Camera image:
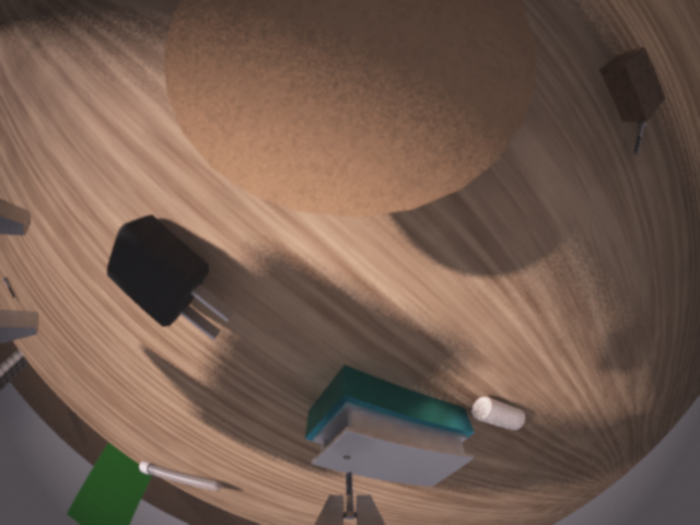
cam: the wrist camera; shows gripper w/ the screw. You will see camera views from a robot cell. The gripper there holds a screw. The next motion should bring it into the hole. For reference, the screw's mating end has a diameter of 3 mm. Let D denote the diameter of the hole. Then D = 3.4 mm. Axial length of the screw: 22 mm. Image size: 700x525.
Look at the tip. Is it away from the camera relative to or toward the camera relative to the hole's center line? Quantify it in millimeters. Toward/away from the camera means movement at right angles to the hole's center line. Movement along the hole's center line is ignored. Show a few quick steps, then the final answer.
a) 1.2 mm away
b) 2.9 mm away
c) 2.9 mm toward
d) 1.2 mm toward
Tip at (349, 473), hole at (346, 457)
Gap along the axis ≈ 6.6 mm
Pushed straight in, it lands at (349, 460)
Its miss has a component of 3.0 px away from the camera
Scale that way ≈ 1.05 px/mm
Offset = 3.0 / 1.05 = 2.9 mm
Answer: b

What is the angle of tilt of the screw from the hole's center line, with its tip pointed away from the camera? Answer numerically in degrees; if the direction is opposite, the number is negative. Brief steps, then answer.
Tip at (349, 473)
20 mm back along its center line: (350, 514)
If it were straight, that would be at (349, 514)
The difference has a component of 0.6 px away from the camera
At about 0.71 px/mm, that's 0.6 / 0.71 = 0.8 mm
Its tail end leans asin(0.8 / 20) = 2° that way, so its tip points toward the camera
Answer: -2

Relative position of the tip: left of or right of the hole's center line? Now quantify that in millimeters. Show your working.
Tip at (349, 473), hole at (346, 457)
Gap along the axis ≈ 6.6 mm
Pushed straight in, it lands at (349, 460)
Its miss has a component of 2.1 px right
Scale that way ≈ 2.32 px/mm
Offset = 2.1 / 2.32 = 0.9 mm
Answer: Right, 0.9 mm

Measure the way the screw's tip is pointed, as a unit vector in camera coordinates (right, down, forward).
[-0.02, -0.39, 0.92]

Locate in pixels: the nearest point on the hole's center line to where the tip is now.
(346, 470)
